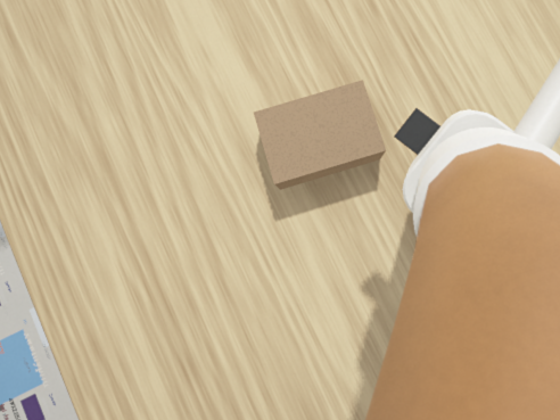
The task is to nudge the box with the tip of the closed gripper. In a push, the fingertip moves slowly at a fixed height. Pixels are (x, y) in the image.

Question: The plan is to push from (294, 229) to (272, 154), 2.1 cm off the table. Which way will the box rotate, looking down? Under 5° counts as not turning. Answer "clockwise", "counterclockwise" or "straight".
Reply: clockwise
